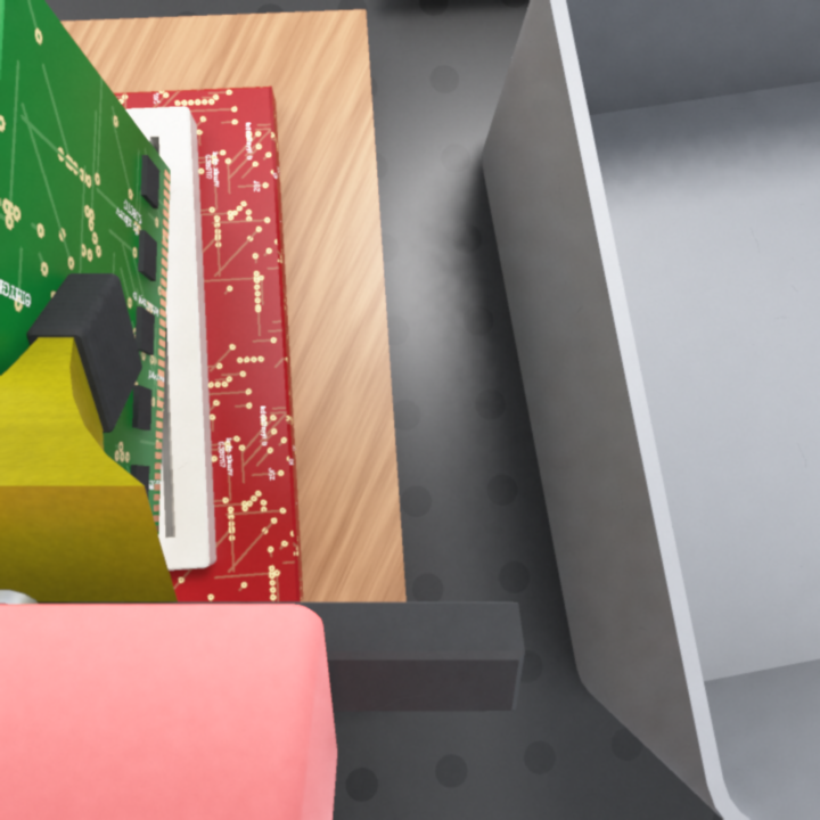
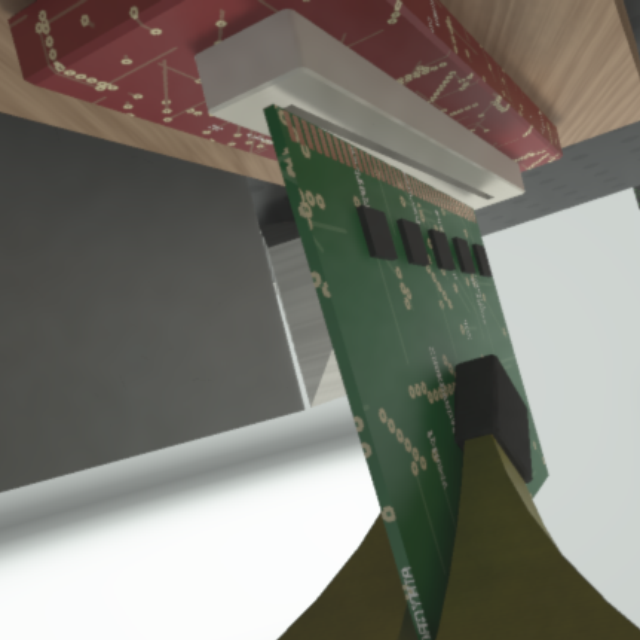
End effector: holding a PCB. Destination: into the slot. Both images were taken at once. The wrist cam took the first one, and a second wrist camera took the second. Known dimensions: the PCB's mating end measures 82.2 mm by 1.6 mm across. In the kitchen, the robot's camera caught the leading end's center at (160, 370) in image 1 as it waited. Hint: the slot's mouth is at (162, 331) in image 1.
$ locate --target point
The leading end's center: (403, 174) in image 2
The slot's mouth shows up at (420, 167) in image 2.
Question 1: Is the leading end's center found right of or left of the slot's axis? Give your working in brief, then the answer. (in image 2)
Leading end at (403, 174), slot at (420, 167)
Gap along the axis ≈ 2.8 mm
Pushed straight in, it lands at (400, 158)
Its miss has a component of 18.0 px left
Scale that way ≈ 5.61 px/mm
Offset = 18.0 / 5.61 = 3.2 mm
Answer: Left
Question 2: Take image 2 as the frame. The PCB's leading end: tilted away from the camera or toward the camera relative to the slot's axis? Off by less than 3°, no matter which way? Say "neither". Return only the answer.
neither
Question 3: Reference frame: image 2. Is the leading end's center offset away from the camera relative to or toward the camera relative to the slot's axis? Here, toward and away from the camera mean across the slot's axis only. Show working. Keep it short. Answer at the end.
Image 2: leading end at (403, 174), slot at (420, 167)
Image 1: leading end at (160, 370), slot at (162, 331)
Let g be the gap along the axis, d the offset away from image 2's camera, and s the offset to the right in image 2
s ≈ -3.2 mm
In image 2 it looks 0.5 mm out along the axis: 0.96 g + 0.28 d = 0.5
In image 1 it looks 6.3 mm across the axis (down is positive): -0.95 d + 0.31 s = 6.3
Solving: g = 2.8 mm, d = -7.7 mm
Answer: Toward
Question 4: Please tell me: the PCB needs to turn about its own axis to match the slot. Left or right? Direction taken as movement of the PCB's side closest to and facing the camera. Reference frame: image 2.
Left
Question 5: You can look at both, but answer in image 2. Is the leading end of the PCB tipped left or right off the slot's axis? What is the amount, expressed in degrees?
Left, 2°
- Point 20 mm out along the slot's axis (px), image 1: (131, 309)
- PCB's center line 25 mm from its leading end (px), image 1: (112, 347)
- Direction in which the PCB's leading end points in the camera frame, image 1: [0.00, 0.10, 0.99]
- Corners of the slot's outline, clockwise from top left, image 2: (286, 113), (298, 107), (492, 196), (485, 199)
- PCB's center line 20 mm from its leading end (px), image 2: (436, 286)
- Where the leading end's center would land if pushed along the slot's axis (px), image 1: (164, 372)
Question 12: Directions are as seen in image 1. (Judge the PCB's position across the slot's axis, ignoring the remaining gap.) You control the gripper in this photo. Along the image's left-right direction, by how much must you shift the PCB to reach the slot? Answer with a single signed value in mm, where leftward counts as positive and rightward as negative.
+0.7 mm
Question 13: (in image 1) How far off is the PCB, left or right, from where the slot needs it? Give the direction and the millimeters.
0.7 mm right
